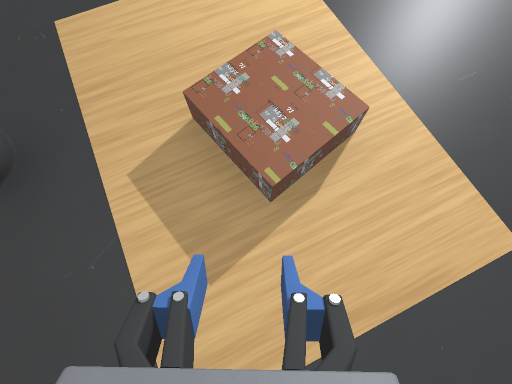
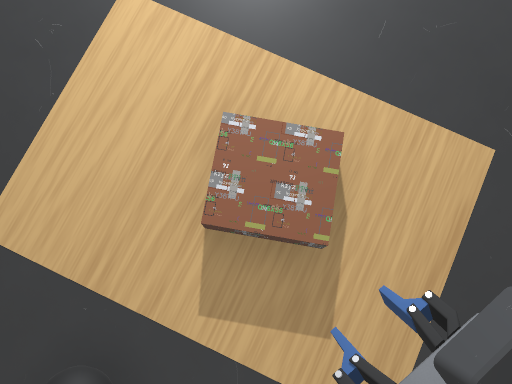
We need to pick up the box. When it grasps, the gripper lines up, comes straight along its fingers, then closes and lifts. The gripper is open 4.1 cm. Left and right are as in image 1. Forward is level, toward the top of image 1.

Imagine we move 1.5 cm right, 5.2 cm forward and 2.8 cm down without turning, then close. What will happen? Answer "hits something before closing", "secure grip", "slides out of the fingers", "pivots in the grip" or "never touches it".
slides out of the fingers

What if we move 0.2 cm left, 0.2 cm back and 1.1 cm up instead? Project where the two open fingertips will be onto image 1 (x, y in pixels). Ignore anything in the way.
(196, 272) and (278, 273)

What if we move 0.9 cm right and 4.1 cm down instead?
(230, 274) and (290, 275)
